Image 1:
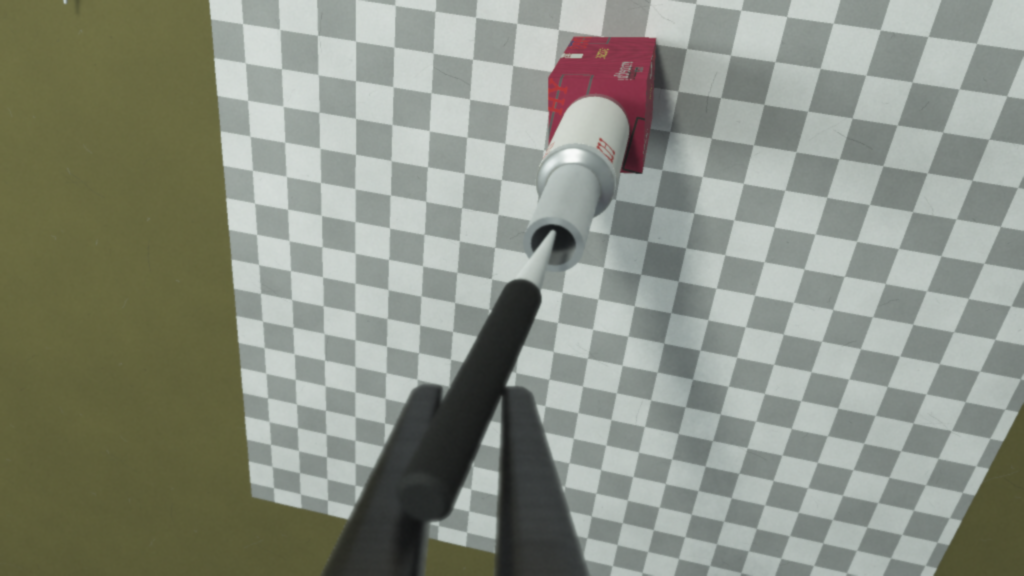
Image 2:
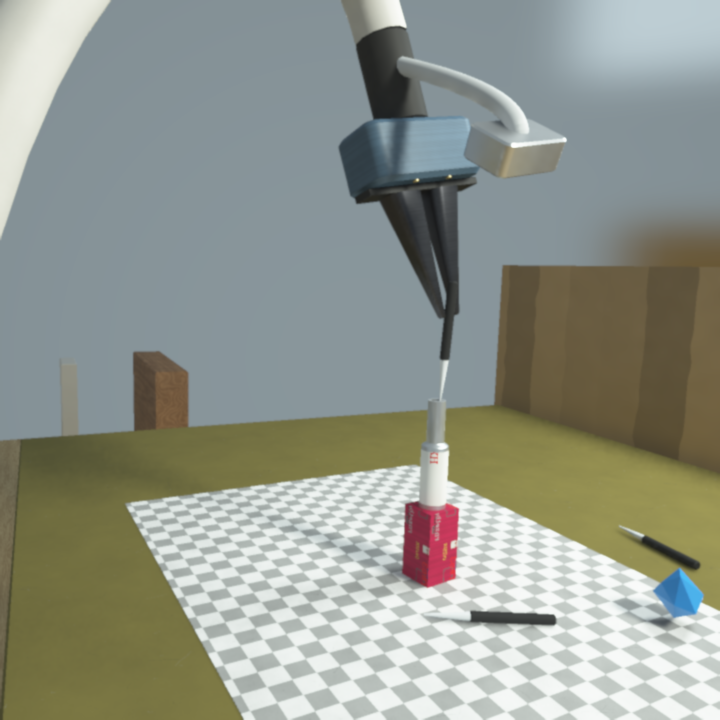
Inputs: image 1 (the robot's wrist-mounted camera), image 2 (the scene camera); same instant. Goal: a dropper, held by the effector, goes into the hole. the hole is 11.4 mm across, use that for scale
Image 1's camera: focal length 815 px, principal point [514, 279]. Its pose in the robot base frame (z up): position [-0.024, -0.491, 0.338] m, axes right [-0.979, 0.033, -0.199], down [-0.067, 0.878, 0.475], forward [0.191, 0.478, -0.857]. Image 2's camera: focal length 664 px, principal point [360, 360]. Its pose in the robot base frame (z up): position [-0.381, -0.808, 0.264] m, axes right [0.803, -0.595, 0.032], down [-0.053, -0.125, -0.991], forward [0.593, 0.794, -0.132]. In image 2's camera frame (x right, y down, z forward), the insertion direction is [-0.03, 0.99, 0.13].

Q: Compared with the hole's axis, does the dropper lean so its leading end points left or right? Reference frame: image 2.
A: left
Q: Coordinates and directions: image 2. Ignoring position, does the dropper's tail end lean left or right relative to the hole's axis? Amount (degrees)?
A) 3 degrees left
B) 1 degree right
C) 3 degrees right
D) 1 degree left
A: C
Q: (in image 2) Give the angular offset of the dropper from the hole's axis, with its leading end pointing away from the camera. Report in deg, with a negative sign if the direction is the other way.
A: +2
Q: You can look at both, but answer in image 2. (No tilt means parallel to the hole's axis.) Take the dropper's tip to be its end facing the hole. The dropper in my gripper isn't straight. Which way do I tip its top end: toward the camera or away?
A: Away from the camera.
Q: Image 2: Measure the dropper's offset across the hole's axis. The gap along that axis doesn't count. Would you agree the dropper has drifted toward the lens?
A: Yes
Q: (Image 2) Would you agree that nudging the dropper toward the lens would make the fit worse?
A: Yes
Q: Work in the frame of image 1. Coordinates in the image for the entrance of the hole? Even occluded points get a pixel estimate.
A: [553, 244]
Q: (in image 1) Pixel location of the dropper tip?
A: [553, 233]
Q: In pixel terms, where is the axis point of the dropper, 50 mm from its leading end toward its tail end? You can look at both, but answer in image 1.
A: [506, 328]
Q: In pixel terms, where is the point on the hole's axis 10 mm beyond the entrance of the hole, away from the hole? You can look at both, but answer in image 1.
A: [546, 263]
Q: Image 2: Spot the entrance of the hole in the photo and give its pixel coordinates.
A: [437, 400]
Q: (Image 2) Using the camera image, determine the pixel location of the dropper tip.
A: [439, 400]
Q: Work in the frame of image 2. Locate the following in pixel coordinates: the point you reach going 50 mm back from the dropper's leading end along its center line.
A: [446, 342]
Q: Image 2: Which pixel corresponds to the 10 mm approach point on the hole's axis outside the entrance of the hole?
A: [437, 388]
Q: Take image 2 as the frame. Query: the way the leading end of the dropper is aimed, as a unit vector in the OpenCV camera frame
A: [-0.09, 0.98, 0.17]
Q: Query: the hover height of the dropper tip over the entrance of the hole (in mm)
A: 0.2 mm
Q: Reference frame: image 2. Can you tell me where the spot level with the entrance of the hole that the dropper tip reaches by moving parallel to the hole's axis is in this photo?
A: [439, 400]
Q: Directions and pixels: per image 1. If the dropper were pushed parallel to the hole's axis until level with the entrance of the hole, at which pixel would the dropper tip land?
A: [553, 232]
